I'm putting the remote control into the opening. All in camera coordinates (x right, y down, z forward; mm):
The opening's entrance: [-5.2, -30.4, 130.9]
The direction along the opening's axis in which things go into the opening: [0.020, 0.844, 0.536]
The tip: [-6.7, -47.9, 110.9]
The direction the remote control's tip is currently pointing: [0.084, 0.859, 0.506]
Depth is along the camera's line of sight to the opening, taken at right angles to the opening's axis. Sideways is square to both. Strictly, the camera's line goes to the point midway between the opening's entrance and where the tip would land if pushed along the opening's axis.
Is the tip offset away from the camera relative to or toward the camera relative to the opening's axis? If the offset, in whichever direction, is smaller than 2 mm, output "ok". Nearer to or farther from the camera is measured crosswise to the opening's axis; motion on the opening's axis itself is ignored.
Toward

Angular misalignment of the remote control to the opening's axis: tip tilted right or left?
Right

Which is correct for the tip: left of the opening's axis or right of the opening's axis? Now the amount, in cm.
0.14 cm left

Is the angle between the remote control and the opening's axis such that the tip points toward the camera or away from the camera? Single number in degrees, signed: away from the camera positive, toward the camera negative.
-2.1
